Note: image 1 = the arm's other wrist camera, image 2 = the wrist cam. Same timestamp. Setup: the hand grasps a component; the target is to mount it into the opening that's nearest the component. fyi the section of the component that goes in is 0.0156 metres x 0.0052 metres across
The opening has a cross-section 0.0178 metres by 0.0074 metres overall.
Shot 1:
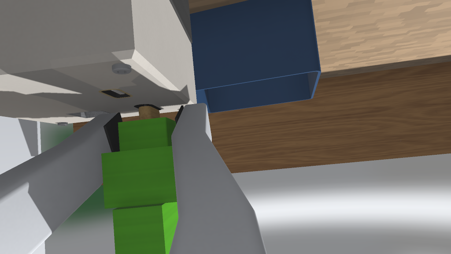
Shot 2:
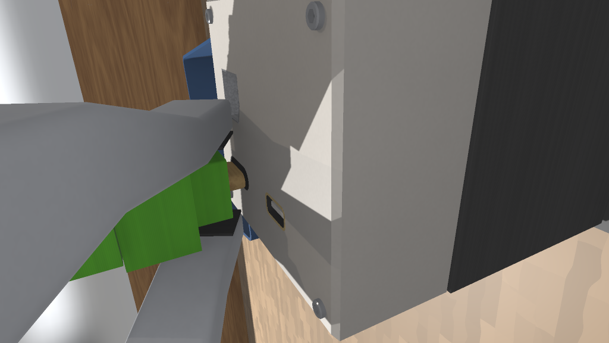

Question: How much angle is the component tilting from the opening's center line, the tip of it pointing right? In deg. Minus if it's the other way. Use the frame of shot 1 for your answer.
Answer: 0
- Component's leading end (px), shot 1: (149, 109)
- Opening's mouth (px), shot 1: (148, 107)
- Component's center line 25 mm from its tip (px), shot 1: (154, 167)
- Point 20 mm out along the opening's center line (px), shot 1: (151, 154)
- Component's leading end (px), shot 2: (237, 174)
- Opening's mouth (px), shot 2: (239, 172)
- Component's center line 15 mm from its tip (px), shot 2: (191, 184)
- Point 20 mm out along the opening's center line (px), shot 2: (175, 185)
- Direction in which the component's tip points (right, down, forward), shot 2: [0.89, -0.20, 0.41]
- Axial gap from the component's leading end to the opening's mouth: 0.5 mm
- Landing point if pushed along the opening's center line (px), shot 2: (239, 173)
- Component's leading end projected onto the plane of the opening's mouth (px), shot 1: (149, 107)
